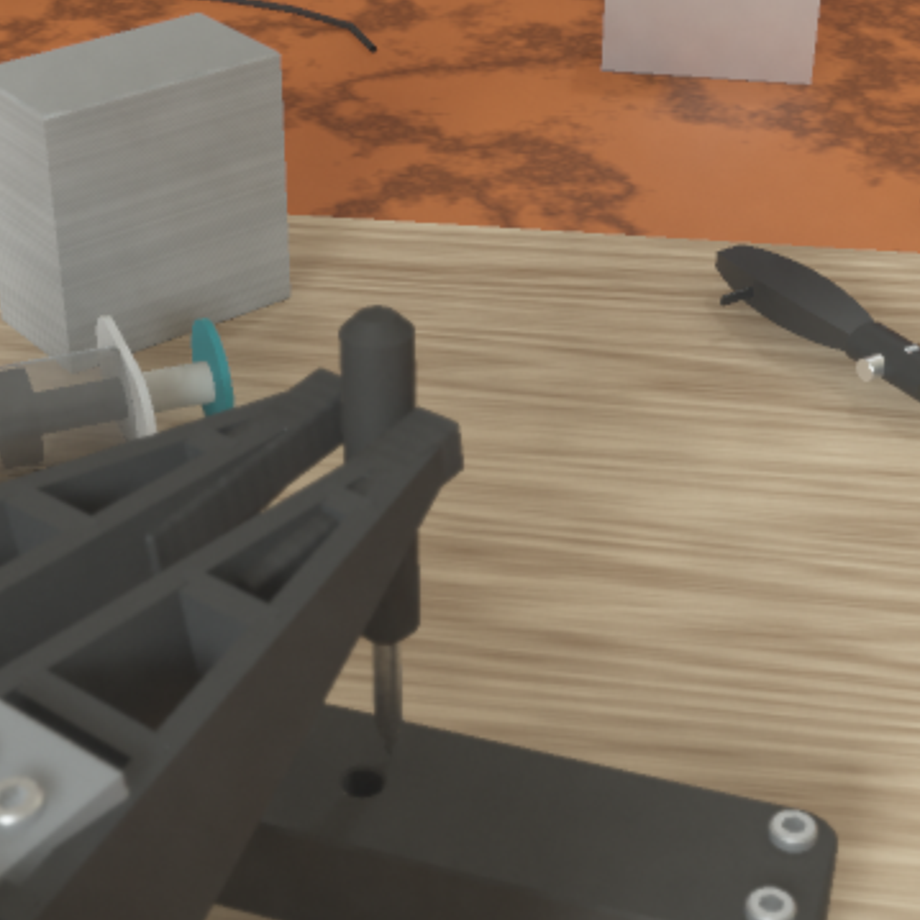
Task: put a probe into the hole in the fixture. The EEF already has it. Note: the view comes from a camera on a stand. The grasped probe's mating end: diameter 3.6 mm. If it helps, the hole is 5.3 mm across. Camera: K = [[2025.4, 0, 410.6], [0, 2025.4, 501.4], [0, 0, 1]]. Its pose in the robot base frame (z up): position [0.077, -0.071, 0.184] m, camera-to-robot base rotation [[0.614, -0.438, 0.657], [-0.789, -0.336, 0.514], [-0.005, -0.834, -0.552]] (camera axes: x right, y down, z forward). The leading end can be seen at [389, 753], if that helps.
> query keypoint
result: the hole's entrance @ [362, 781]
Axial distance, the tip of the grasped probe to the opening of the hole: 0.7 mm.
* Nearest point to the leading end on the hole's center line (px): [362, 776]
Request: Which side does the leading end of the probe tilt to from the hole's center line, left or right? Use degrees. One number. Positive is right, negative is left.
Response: +1
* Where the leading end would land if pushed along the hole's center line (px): [389, 757]
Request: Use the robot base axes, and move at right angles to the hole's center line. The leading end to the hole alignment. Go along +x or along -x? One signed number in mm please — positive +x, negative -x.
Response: -5.5
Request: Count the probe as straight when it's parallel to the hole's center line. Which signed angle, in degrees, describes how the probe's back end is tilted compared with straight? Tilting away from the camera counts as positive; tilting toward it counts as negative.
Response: +2°
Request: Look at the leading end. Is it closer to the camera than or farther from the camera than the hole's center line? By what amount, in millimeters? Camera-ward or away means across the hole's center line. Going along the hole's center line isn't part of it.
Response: Farther, 4.3 mm
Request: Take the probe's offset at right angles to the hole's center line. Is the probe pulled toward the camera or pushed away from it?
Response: pushed
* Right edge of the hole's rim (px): [383, 780]
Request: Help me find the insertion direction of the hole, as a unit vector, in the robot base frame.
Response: [0.00, 0.00, -1.00]
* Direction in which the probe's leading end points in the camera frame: [0.02, 0.85, 0.53]
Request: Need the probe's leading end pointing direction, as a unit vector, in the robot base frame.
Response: [-0.02, -0.03, -1.00]
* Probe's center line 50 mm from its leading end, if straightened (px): [384, 413]
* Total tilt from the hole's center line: 2 degrees
